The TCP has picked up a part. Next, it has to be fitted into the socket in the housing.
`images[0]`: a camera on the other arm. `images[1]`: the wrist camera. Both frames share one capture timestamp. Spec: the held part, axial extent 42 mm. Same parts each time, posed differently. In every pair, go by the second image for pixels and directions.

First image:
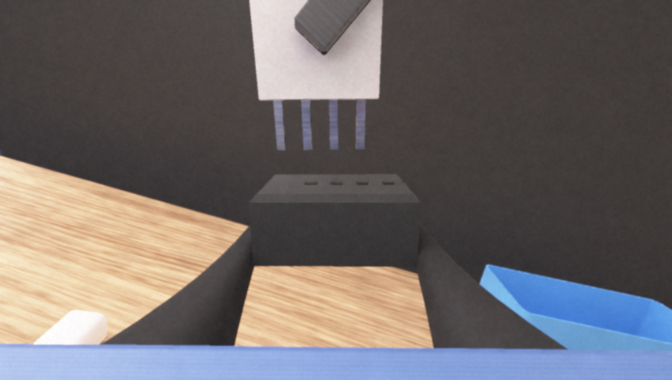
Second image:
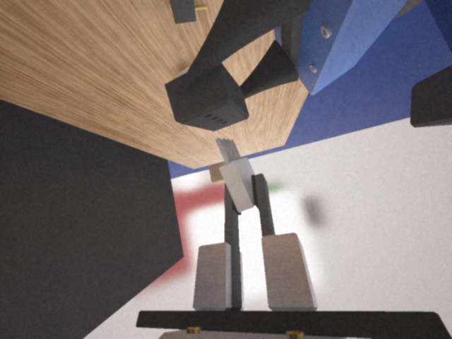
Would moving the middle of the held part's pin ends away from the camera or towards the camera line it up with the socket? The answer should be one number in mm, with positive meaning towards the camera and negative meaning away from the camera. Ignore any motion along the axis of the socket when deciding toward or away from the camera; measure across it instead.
9.1
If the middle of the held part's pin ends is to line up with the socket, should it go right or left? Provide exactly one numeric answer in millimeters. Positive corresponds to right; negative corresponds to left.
-1.2
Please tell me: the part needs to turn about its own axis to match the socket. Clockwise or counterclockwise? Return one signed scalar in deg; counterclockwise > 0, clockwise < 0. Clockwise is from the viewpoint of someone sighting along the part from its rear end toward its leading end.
-1
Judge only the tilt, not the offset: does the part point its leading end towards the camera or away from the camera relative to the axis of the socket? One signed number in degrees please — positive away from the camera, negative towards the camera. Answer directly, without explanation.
2
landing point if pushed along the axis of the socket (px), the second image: [220, 122]

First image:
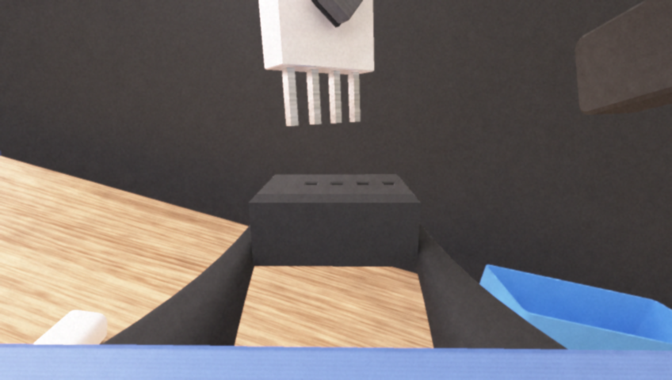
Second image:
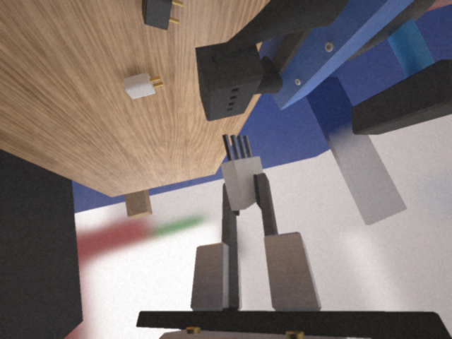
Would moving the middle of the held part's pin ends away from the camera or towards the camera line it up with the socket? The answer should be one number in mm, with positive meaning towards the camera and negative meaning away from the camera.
6.7
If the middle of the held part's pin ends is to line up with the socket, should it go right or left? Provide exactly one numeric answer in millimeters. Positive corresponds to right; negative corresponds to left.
3.3
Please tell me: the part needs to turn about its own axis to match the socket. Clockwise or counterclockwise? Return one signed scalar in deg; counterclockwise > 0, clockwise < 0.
-41
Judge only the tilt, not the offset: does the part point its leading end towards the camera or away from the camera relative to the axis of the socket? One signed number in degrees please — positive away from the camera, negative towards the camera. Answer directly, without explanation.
-2
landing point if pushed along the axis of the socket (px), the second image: [228, 107]

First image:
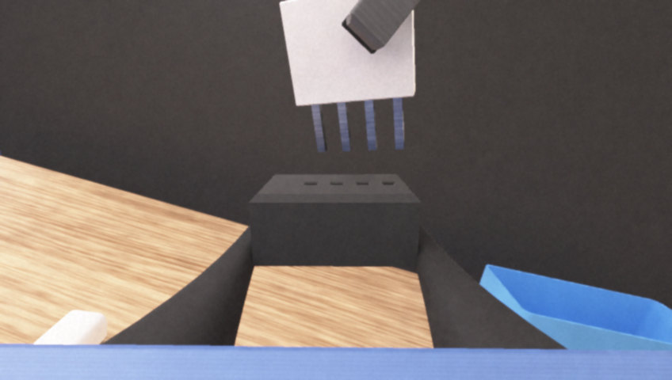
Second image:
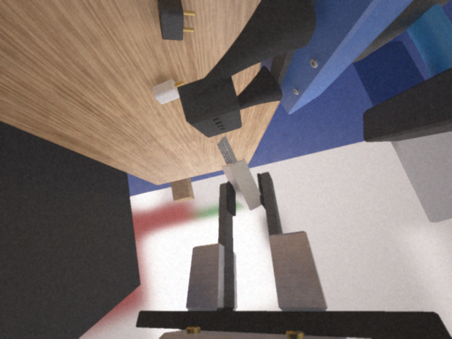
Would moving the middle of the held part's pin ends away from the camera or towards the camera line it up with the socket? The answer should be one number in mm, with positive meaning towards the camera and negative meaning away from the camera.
-2.8
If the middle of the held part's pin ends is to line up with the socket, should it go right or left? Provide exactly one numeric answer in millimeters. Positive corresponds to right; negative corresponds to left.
1.8
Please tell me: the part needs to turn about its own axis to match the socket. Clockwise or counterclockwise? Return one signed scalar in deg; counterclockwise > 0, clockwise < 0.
15
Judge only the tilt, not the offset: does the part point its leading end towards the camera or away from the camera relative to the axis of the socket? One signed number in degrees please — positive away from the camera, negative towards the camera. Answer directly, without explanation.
-6
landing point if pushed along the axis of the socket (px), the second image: [216, 124]
